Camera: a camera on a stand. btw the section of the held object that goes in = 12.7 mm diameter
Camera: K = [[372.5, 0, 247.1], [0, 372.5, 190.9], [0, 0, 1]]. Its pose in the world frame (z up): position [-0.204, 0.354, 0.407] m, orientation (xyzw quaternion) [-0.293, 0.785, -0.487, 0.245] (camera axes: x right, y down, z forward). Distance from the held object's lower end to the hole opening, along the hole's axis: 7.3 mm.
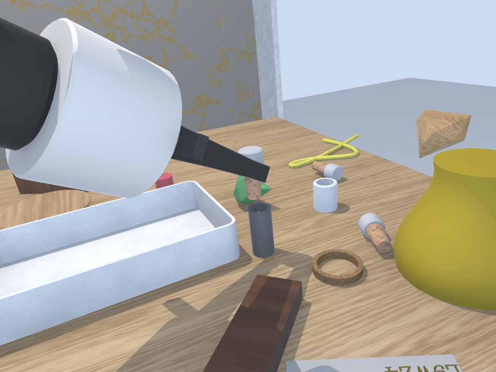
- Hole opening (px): (259, 207)
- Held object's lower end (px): (254, 197)
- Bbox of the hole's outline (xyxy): [250, 203, 267, 211]
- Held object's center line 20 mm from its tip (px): (252, 172)
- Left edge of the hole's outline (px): (250, 208)
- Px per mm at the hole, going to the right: 1.3
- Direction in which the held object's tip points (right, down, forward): [0.08, 0.92, 0.39]
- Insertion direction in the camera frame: [0.10, 0.91, 0.41]
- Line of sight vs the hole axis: 63 degrees
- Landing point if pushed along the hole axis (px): (255, 205)
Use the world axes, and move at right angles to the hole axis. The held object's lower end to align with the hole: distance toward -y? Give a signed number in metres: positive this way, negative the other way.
0.000
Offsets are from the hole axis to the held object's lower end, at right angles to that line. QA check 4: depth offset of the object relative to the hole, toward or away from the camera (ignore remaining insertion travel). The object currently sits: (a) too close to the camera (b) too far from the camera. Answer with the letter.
b
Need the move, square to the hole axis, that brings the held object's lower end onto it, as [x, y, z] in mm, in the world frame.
[-4.7, 0.4, 0.0]
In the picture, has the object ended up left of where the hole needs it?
Yes
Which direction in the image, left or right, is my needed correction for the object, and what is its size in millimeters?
Right, 3 mm
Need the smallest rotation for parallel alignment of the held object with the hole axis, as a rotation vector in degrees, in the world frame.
[-1, 0, 0]
